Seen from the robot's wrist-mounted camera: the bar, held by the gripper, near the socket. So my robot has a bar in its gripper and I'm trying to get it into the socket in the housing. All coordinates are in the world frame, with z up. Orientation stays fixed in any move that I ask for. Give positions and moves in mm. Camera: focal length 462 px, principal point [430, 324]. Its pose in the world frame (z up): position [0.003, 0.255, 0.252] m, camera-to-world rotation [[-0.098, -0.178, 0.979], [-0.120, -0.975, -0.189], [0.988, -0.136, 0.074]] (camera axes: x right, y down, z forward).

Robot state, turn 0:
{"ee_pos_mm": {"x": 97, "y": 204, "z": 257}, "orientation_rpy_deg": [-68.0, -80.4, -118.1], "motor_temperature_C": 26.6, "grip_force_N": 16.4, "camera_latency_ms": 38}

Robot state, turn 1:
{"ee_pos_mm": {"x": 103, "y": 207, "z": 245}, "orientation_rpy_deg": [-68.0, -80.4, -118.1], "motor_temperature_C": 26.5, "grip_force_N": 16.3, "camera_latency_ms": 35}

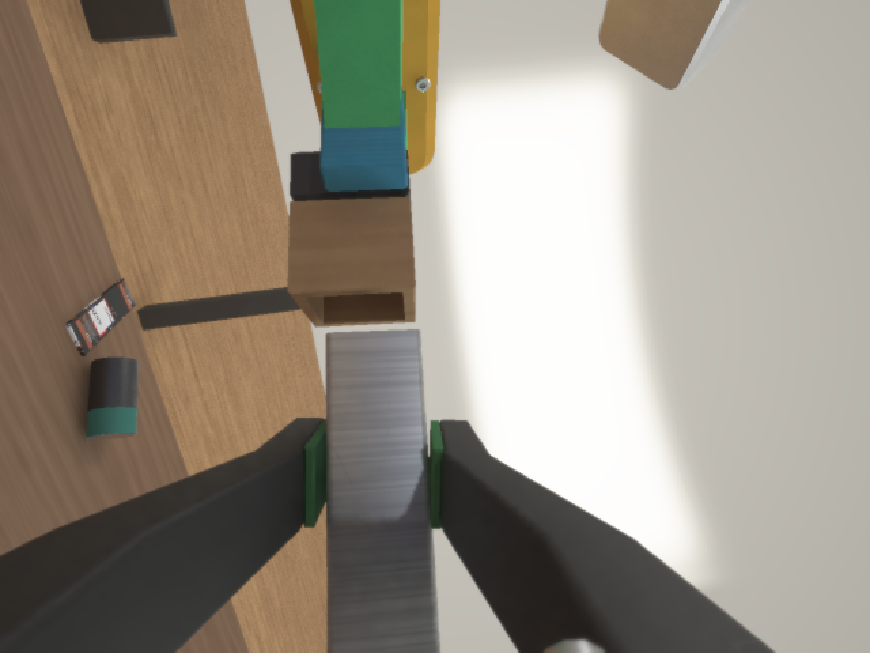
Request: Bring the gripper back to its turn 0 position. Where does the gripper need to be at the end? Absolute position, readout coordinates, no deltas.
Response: {"x": 97, "y": 204, "z": 257}
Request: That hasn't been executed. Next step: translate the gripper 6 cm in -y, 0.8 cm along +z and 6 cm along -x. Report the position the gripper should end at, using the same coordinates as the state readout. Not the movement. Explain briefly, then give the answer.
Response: Now at {"x": 103, "y": 207, "z": 245}
Move by {"x": -60, "y": -60, "z": 8}
x: 103 - 60 = 43
y: 207 - 60 = 147
z: 245 + 8 = 253
So: {"x": 43, "y": 147, "z": 253}
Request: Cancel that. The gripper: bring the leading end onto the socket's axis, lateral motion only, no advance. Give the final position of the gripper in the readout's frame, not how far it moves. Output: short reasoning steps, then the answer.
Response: Now at {"x": 103, "y": 207, "z": 245}
Move by {"x": -1, "y": 1, "z": -3}
x: 103 - 1 = 102
y: 207 + 1 = 208
z: 245 - 3 = 242
So: {"x": 102, "y": 208, "z": 242}
